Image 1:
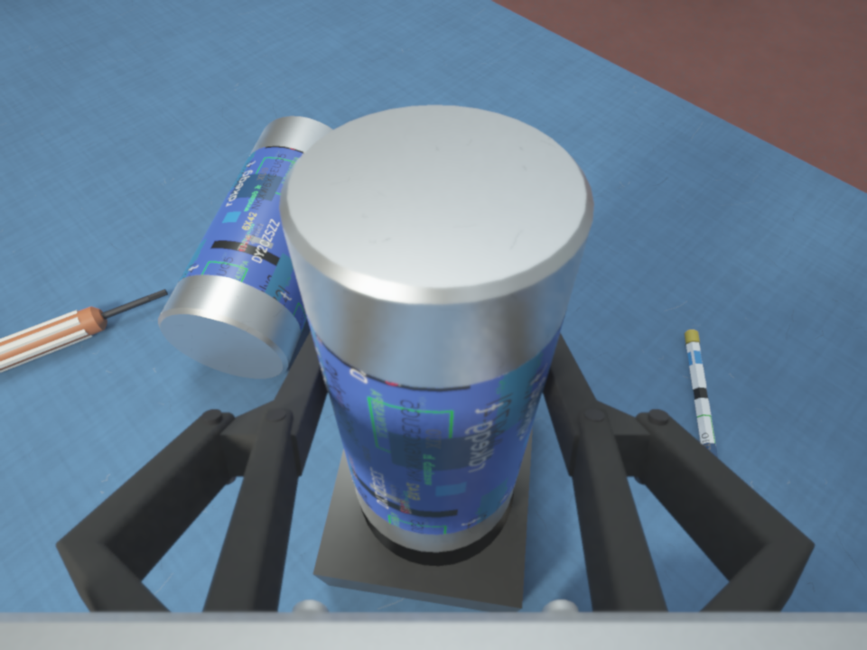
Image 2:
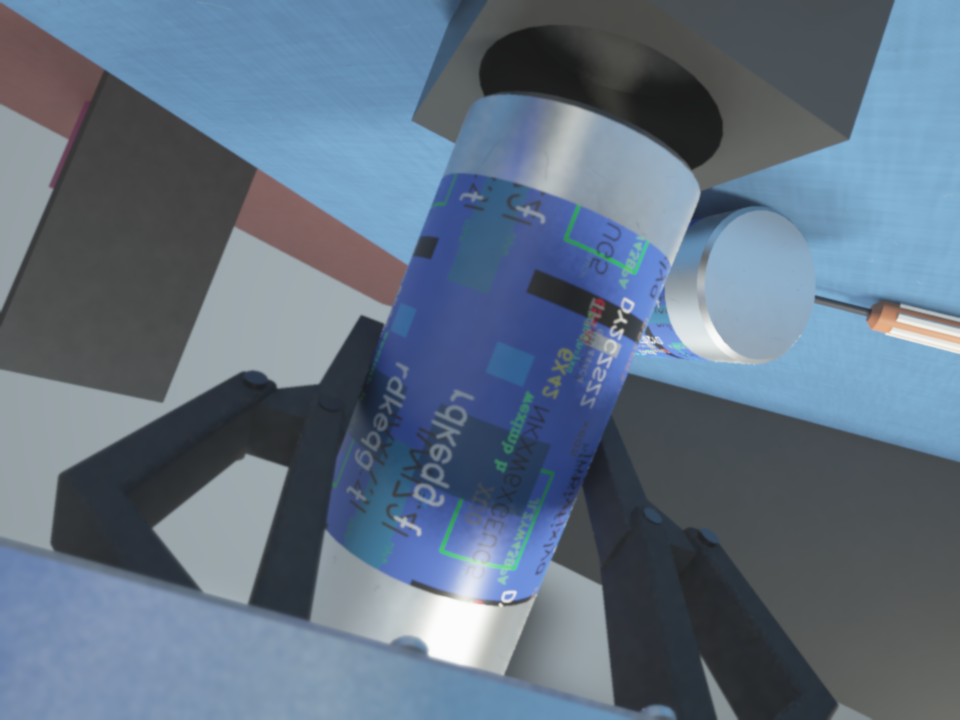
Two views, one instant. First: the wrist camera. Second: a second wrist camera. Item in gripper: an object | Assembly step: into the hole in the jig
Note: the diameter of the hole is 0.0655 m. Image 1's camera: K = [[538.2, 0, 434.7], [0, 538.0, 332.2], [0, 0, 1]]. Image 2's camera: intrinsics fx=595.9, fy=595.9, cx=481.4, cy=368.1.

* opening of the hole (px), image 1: [436, 482]
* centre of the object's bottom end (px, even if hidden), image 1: [434, 471]
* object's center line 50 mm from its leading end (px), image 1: [434, 408]
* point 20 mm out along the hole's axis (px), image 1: [436, 468]
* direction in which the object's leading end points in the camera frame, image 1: [0.00, 0.63, 0.78]
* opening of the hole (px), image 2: [595, 114]
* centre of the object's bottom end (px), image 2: [583, 154]
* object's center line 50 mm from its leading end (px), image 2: [513, 329]
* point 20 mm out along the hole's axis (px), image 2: [570, 184]
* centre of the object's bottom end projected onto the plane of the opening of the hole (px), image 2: [595, 118]
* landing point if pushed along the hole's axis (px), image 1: [434, 479]

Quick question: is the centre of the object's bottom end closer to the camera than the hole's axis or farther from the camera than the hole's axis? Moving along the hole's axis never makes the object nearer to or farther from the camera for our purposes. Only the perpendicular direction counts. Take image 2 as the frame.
farther

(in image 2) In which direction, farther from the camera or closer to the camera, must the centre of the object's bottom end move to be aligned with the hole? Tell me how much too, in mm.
closer, 2 mm

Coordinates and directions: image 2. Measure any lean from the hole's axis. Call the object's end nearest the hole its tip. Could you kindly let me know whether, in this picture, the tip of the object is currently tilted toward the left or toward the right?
The tip is tilted toward the right.

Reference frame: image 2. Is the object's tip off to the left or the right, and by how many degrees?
The right, 2°

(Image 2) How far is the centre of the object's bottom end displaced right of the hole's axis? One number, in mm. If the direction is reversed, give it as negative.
0

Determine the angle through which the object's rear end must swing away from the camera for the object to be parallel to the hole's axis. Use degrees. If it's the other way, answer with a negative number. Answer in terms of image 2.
-7

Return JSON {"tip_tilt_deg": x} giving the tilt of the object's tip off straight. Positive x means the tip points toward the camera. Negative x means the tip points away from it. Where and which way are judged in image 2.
{"tip_tilt_deg": 7}
